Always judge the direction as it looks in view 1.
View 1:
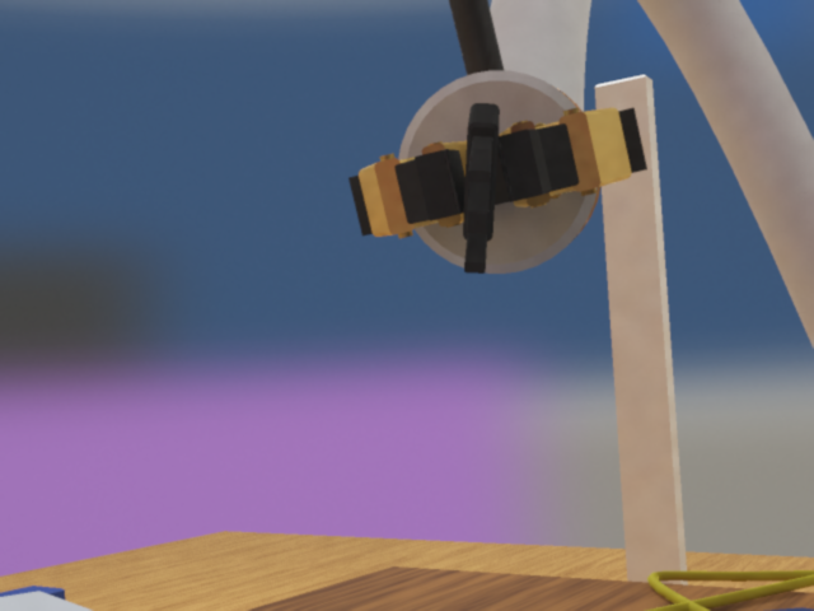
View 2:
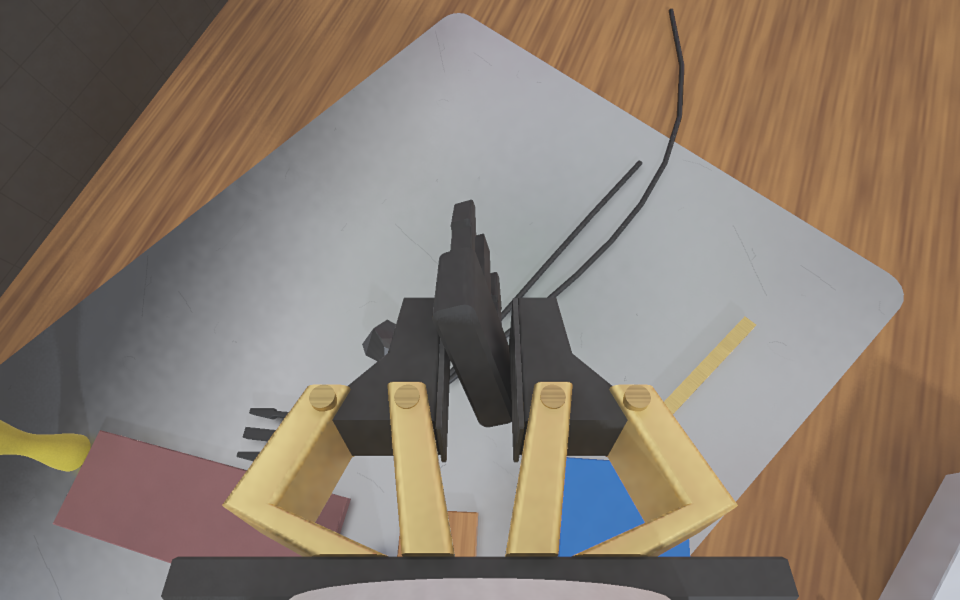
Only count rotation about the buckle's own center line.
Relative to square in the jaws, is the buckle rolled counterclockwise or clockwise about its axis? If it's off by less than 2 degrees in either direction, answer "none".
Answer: clockwise

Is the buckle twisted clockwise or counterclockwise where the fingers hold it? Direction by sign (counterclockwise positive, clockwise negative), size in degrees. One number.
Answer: -17

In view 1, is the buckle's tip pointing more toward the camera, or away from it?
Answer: toward
